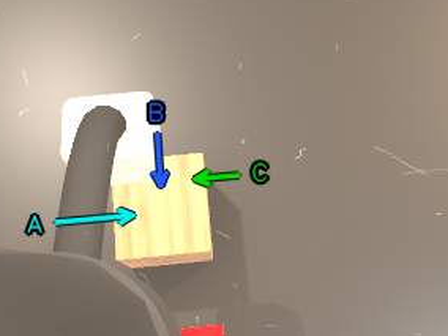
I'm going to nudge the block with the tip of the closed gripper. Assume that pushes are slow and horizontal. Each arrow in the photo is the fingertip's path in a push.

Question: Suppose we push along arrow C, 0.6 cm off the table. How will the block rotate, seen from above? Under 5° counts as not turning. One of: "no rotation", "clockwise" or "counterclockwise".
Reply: counterclockwise
